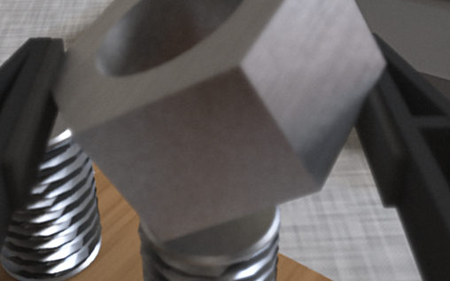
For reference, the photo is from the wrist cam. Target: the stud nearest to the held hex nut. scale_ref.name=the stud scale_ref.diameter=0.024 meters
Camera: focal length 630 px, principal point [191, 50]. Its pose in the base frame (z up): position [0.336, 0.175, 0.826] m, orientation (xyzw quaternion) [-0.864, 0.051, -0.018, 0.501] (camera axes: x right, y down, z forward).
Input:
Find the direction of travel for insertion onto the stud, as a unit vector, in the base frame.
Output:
[0.00, 0.00, -1.00]
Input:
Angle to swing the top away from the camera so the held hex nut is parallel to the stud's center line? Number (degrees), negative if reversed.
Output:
2
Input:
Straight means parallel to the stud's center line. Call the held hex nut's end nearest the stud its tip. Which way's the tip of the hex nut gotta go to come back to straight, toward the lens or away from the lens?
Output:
Toward
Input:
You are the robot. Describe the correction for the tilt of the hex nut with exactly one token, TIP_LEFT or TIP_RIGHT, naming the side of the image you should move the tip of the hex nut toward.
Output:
TIP_LEFT
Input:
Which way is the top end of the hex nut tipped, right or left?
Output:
It's tipped left.
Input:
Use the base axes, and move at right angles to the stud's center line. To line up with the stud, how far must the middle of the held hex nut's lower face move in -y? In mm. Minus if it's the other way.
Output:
-1
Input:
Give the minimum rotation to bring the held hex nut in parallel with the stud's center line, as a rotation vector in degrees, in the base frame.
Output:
[3, 29, 0]
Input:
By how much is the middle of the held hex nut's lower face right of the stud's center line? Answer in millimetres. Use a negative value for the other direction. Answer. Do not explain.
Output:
5
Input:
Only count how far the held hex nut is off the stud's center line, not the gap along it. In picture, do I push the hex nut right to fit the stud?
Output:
No
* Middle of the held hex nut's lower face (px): [242, 119]
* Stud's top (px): [209, 204]
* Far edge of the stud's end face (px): [211, 161]
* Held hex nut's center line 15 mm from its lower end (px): [192, 44]
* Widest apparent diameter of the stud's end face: 133 px
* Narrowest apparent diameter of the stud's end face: 95 px
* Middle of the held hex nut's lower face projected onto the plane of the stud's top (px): [240, 205]
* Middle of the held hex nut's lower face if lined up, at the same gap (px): [208, 119]
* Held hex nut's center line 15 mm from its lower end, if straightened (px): [245, 31]
